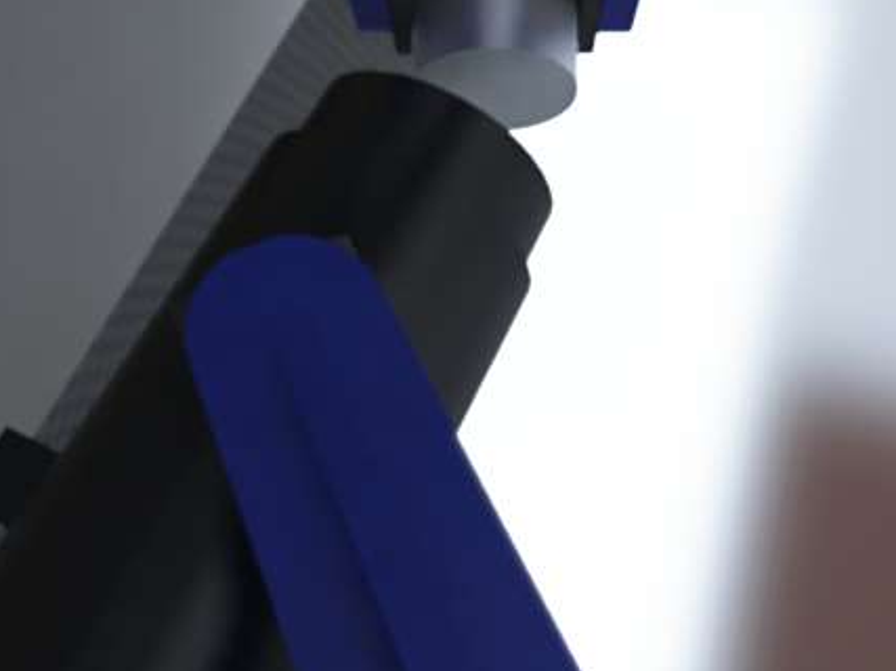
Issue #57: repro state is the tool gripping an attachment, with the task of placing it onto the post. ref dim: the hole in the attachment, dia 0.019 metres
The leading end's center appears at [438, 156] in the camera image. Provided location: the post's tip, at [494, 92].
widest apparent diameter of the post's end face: 168 px
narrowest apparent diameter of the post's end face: 84 px
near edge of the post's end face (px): [497, 47]
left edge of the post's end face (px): [410, 91]
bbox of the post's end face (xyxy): [410, 47, 578, 132]
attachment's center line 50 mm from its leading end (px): [161, 628]
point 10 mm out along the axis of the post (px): [494, 179]
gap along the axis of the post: 8 mm
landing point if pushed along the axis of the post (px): [439, 88]
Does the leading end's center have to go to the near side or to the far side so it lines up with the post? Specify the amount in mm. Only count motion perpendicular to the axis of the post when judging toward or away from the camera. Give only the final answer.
far side, 1 mm
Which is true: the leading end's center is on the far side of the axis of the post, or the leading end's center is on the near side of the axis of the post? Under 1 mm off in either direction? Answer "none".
none
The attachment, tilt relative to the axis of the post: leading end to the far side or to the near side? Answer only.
far side
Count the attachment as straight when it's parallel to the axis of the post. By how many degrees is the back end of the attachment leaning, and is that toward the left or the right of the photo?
25.3°, toward the left.
